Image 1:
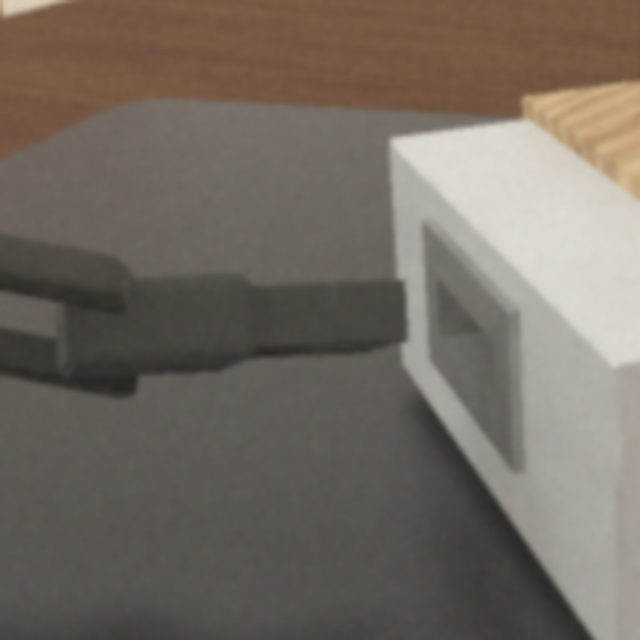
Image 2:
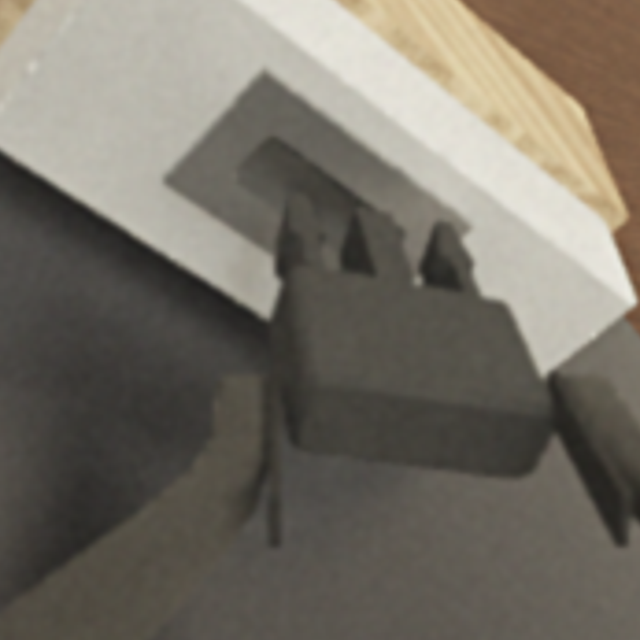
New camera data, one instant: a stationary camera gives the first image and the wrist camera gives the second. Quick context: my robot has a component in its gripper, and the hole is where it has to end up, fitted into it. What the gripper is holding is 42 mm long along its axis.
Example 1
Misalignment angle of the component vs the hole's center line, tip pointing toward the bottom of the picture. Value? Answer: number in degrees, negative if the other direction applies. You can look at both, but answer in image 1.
6
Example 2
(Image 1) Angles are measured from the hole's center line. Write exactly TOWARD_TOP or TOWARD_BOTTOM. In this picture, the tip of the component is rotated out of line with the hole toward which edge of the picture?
TOWARD_BOTTOM
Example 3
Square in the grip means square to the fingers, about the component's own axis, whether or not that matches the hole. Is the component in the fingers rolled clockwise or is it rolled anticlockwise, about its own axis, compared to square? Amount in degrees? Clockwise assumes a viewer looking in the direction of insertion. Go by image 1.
15 degrees clockwise
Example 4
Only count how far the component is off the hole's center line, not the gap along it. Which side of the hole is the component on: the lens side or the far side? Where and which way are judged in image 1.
the lens side
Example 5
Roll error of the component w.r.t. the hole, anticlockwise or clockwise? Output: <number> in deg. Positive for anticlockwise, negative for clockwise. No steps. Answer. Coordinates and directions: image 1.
25
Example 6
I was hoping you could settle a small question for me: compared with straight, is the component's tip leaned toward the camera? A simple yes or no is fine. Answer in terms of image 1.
No
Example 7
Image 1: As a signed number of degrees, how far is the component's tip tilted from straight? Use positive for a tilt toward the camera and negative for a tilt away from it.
-2°
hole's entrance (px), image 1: [464, 338]
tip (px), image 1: [386, 317]
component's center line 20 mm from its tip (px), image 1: [235, 324]
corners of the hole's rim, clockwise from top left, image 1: [435, 274], [493, 342], [496, 408], [439, 335]
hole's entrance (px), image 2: [321, 206]
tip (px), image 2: [364, 233]
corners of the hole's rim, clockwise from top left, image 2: [270, 132], [411, 234], [367, 274], [227, 177]
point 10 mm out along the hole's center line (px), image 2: [327, 248]
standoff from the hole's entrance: 11 mm
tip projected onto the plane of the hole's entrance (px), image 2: [356, 187]
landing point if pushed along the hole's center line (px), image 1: [466, 305]
